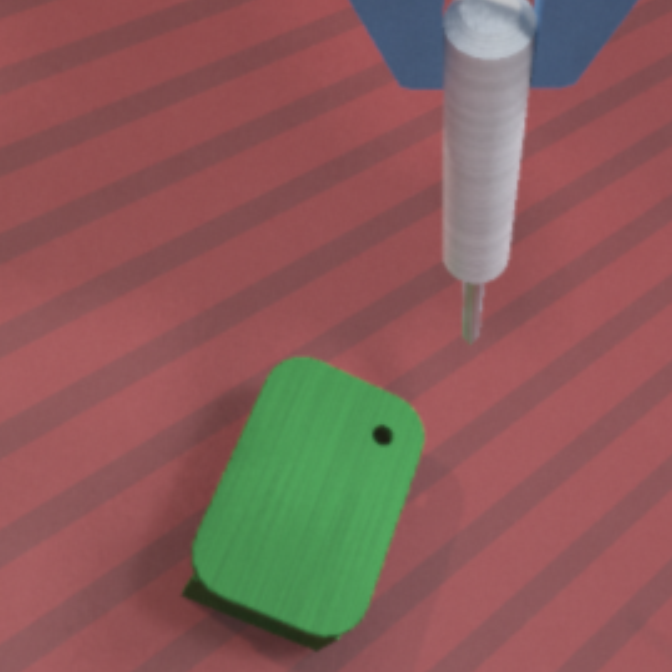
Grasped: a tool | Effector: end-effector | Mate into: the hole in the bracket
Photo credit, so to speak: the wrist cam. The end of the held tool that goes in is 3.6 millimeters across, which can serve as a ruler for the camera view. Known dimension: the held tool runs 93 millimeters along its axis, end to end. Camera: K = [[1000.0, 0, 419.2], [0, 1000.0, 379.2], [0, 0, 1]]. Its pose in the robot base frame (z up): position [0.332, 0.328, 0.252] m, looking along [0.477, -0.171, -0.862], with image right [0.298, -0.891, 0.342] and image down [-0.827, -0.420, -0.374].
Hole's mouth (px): [382, 435]
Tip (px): [470, 344]
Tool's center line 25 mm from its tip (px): [473, 285]
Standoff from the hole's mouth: 58.8 mm
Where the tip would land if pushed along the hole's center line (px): [380, 437]
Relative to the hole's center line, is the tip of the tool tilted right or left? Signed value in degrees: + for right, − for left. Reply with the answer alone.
21.1
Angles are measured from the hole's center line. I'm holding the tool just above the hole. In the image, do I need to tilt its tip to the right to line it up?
No
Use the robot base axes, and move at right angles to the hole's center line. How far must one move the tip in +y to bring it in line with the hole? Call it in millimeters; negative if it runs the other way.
-0.3
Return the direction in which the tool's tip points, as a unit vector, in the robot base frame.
[0.12, -0.34, -0.93]
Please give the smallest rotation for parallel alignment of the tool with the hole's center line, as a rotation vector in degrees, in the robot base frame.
[20, 7, 0]
